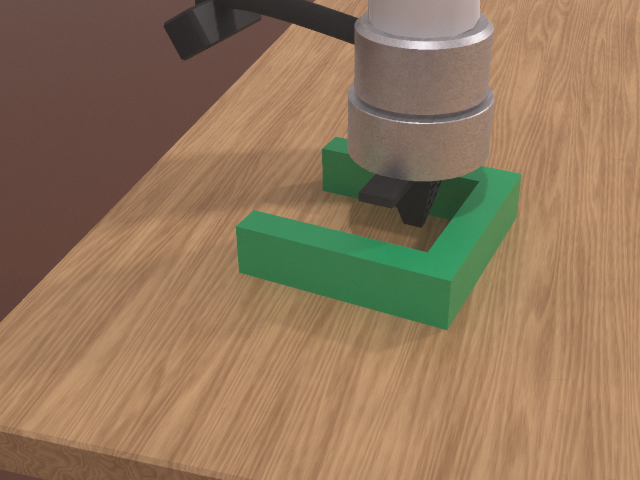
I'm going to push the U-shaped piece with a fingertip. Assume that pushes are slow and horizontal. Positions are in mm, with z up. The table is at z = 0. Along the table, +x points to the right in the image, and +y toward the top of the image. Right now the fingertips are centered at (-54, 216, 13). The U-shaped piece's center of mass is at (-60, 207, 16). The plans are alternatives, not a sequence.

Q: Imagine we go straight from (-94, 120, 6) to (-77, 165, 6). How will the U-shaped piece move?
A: It slides along with almost no turn.

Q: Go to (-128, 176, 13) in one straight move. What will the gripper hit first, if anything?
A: The U-shaped piece

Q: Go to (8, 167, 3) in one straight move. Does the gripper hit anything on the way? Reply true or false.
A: true

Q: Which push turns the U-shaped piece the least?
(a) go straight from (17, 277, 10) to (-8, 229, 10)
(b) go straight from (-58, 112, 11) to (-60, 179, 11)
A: (b)

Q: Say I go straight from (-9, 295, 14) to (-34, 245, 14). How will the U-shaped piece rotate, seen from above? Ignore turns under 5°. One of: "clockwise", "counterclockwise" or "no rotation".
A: no rotation
